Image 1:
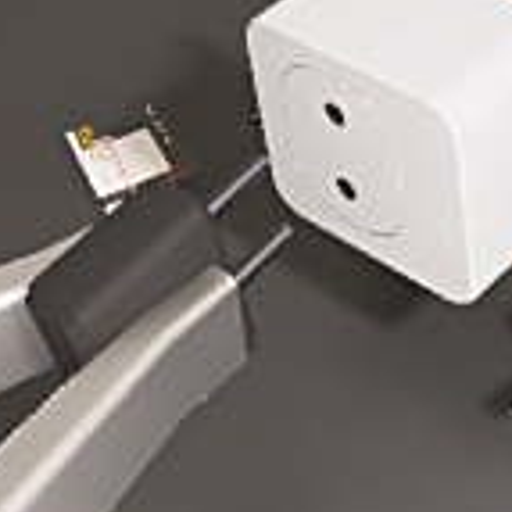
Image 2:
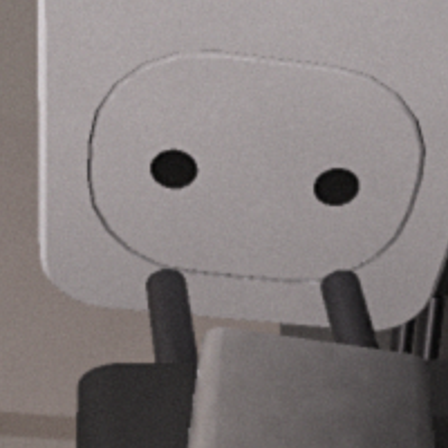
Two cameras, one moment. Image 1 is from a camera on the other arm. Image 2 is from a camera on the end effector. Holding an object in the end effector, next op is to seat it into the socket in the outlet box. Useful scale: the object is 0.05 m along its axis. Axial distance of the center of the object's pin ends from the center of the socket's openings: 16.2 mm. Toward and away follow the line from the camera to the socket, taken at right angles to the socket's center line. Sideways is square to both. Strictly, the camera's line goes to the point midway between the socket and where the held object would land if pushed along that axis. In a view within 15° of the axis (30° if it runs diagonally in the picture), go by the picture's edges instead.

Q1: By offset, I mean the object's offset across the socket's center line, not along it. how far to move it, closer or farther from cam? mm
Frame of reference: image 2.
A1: closer, 1 mm

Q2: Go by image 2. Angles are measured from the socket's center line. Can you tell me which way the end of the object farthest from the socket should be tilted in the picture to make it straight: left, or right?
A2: Left

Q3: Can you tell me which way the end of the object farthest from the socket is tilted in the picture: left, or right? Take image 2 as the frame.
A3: Right
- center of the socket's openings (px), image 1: (340, 152)
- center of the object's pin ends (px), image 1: (276, 194)
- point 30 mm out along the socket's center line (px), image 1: (227, 241)
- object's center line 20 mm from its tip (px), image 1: (201, 266)
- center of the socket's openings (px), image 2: (256, 178)
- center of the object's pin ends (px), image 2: (253, 281)
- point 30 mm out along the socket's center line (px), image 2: (264, 367)
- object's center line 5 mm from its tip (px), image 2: (260, 313)
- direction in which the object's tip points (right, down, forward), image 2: [-0.16, -0.79, 0.59]
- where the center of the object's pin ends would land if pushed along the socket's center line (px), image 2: (250, 186)
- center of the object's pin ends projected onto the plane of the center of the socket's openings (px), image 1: (336, 148)
